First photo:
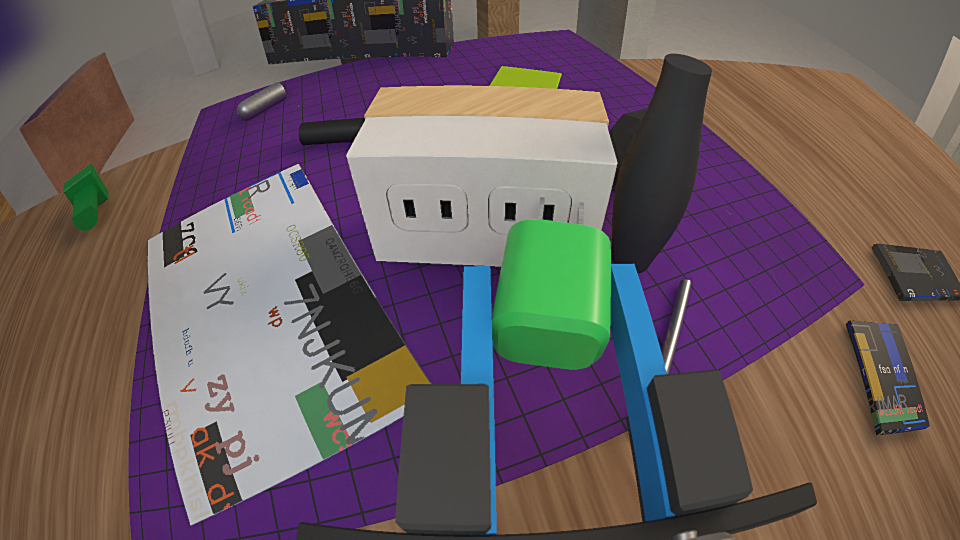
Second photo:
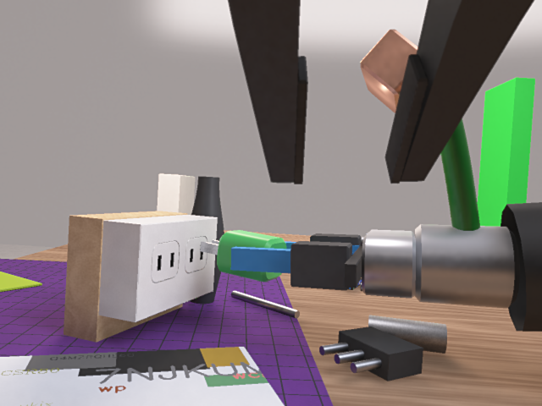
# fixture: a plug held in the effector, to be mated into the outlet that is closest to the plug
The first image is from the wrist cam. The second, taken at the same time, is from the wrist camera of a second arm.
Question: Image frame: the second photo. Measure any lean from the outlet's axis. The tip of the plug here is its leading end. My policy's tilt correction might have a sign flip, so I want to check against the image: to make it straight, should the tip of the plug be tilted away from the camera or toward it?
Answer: The tip should be tilted toward the camera.
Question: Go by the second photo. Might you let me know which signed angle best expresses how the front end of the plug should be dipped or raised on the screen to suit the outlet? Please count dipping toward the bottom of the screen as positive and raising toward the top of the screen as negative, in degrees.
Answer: +4°
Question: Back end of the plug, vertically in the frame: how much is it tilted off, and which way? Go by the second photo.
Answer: 4°, down
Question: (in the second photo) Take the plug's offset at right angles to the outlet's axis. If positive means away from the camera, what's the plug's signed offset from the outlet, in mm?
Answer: +9 mm
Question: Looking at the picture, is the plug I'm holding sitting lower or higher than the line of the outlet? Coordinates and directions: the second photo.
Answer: higher
